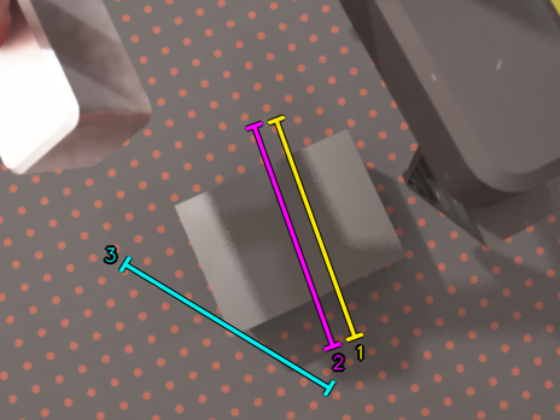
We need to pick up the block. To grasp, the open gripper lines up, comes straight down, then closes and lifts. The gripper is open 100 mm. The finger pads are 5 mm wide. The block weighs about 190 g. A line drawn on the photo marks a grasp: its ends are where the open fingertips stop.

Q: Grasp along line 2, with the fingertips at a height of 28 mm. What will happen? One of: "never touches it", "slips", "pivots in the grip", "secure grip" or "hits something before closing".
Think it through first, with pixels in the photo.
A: Open fingertips: (254, 126) and (332, 346)
Way in: clear.
The fingers overlap it by 22 mm from their tips.
Width at the pads: 56 mm
Once gripped, the pads press on it about 5° from head-on.
Weight: about 190 g
Center of mass: (293, 235), 2 mm horizontally from the middle of where it's gripped
The pads can hold that.
Answer: secure grip
